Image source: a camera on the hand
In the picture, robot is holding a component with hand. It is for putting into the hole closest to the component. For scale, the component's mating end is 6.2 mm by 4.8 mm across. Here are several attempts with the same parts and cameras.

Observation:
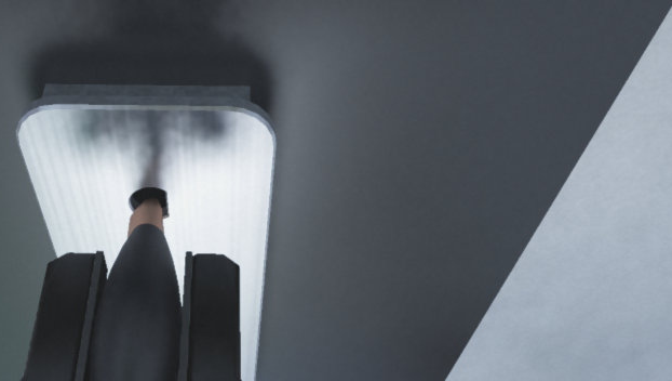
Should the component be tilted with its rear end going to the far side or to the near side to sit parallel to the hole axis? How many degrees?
0°

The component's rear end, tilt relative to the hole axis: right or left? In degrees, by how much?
0°

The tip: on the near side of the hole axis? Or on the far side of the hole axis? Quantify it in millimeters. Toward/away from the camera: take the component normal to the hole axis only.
0.0 mm

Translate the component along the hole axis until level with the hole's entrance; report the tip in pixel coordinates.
[152, 204]

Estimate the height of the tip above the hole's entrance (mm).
0.2

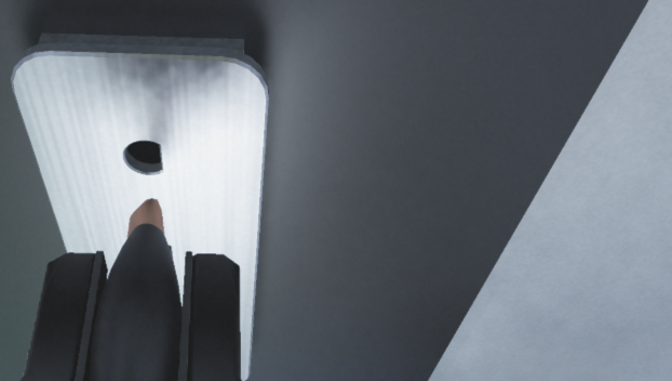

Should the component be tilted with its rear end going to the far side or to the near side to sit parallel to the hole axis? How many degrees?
1° to the far side

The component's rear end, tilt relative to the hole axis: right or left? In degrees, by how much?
2° right

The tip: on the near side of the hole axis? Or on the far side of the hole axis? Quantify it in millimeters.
3.1 mm to the far side

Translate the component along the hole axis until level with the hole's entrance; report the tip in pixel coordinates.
[157, 175]

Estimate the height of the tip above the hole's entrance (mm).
6.0

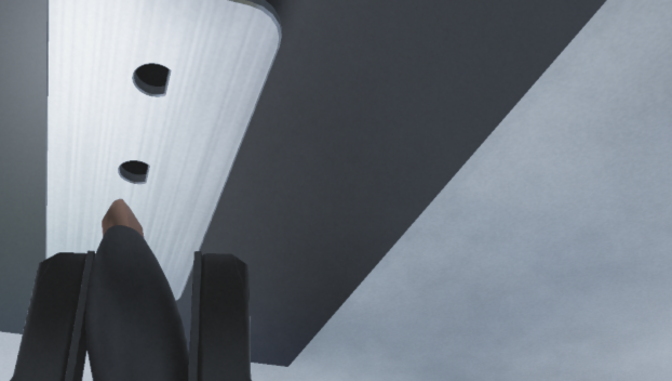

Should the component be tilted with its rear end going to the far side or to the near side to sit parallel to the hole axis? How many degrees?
8° to the far side

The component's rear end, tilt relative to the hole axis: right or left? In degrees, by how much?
11° right

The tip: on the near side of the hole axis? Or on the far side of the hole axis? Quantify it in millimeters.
3.6 mm to the far side

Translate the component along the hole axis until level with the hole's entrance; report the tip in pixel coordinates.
[137, 94]

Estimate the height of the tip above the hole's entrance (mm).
22.4

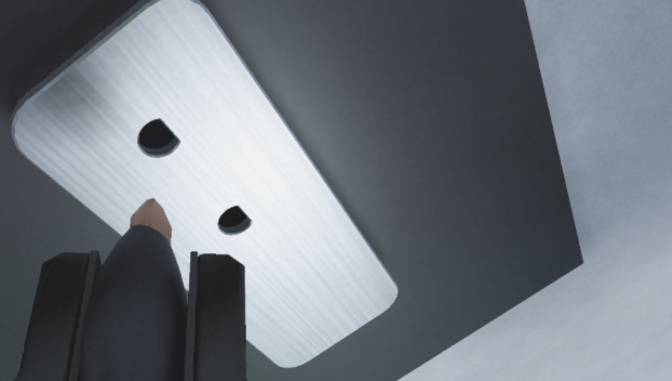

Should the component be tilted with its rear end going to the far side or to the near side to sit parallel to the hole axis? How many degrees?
4° to the near side

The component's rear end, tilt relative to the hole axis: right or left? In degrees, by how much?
20° left

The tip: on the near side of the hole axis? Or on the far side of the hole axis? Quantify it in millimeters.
2.3 mm to the far side

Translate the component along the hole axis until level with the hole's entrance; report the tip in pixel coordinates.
[137, 160]

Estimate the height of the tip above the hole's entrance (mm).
11.5

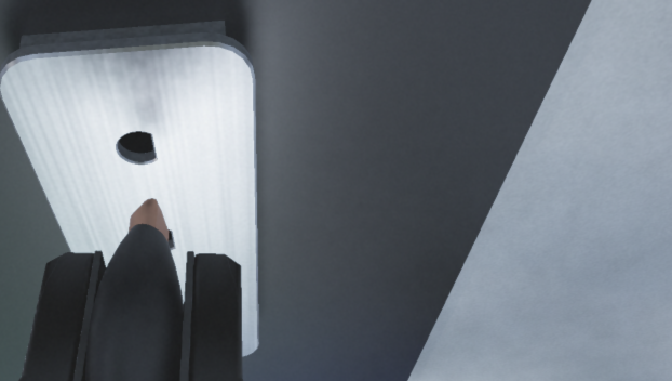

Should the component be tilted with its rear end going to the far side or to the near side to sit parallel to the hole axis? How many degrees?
4° to the far side

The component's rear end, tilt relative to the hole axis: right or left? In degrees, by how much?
4° left

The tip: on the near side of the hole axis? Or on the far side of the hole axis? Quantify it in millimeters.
3.2 mm to the far side

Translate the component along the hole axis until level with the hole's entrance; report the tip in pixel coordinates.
[153, 163]

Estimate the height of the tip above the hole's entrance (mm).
8.0

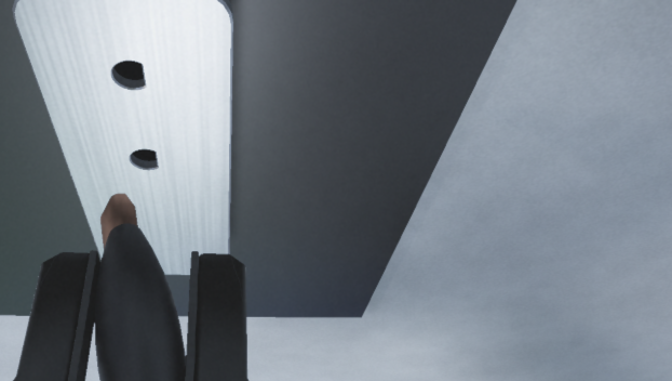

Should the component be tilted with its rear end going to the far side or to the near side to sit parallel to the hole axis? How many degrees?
4° to the far side

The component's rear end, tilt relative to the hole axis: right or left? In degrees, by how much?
11° right

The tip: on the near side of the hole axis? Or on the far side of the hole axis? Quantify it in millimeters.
5.2 mm to the near side

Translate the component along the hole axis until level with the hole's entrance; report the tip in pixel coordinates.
[134, 53]

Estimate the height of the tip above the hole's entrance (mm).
28.4

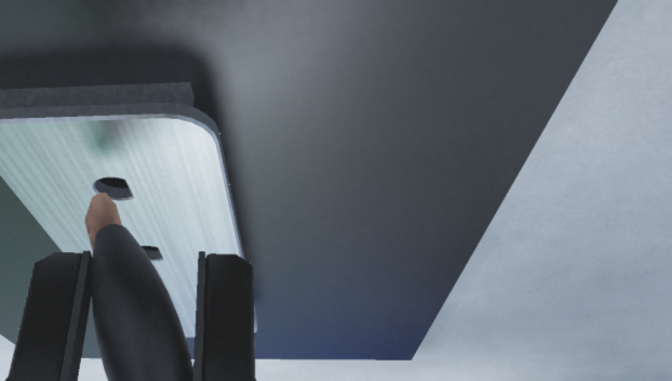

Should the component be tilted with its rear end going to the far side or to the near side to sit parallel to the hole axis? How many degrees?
8° to the far side

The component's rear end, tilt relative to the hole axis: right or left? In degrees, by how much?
19° right

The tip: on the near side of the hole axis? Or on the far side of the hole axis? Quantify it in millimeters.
5.6 mm to the near side

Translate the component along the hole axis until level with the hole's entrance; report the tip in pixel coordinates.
[105, 168]

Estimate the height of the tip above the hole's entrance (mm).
5.0
